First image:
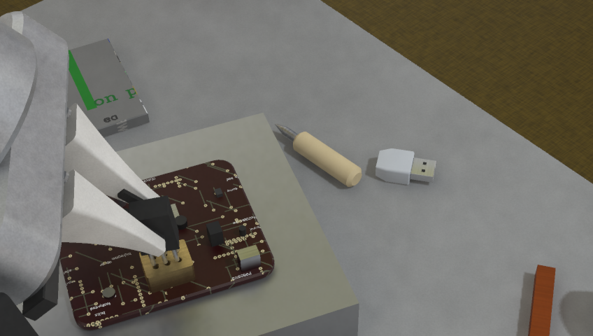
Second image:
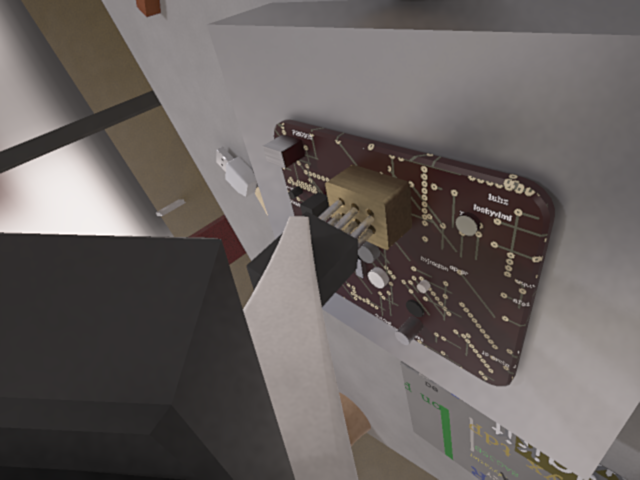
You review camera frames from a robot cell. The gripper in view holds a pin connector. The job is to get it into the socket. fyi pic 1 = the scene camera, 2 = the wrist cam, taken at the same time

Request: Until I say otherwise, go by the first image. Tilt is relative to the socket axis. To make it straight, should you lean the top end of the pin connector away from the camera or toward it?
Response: toward
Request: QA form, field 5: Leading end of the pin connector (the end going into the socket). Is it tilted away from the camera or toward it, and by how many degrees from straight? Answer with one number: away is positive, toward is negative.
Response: -3°
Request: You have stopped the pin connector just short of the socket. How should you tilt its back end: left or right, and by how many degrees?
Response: Right, 5°
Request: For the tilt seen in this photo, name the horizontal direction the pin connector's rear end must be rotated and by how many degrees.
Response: Right, 5°
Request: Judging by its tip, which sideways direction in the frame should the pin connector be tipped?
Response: Left
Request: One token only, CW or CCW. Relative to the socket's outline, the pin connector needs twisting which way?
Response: CCW
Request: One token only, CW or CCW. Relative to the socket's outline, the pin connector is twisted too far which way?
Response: CW
